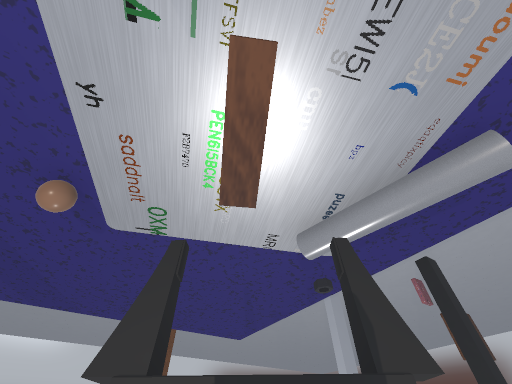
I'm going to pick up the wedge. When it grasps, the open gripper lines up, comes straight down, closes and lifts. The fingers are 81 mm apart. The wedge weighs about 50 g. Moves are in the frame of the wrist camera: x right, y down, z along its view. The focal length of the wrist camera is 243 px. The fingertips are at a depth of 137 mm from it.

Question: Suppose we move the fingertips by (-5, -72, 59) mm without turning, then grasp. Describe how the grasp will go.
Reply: It's held firmly, and lifts cleanly.
